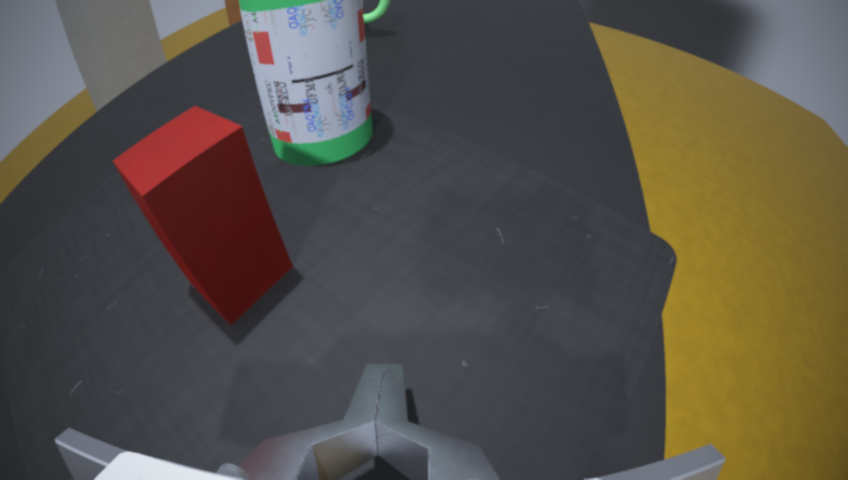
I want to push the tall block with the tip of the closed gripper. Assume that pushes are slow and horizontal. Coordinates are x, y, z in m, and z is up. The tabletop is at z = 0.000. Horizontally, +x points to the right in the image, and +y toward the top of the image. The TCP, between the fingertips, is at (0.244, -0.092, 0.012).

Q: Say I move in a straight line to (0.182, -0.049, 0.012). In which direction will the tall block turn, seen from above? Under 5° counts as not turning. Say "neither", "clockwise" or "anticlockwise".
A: neither
